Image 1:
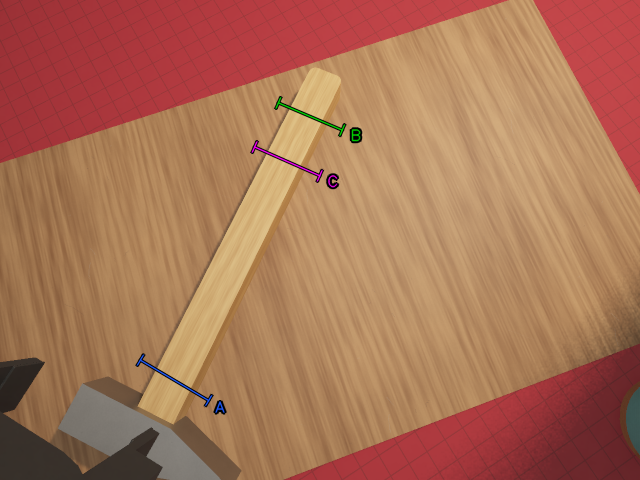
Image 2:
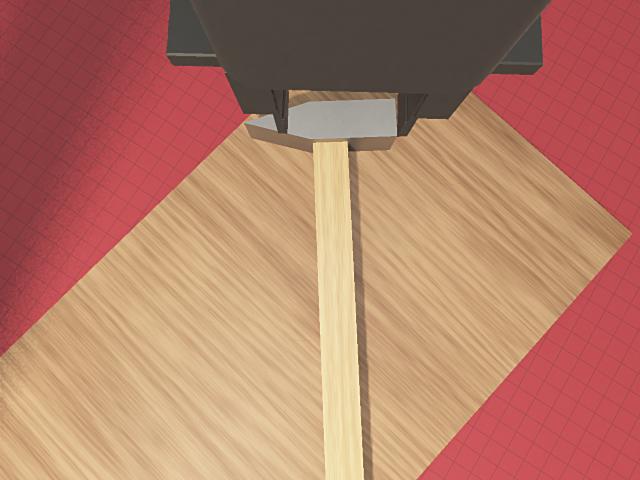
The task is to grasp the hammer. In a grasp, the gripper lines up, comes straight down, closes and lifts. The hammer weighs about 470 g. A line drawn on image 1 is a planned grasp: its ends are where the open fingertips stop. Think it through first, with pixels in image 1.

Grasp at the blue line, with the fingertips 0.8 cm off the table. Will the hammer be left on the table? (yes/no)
Open fingertips: [140, 360] and [208, 400]
Way in: clear.
The fingers overlap it by 1.2 cm from their tips.
Width at the pads: 2.3 cm
Once gripped, the pads press on it head-on.
Weight: about 470 g
Center of mass: [160, 401], 1.3 cm horizontally from the middle of where it's gripped
The pads can hold that.
Answer: no
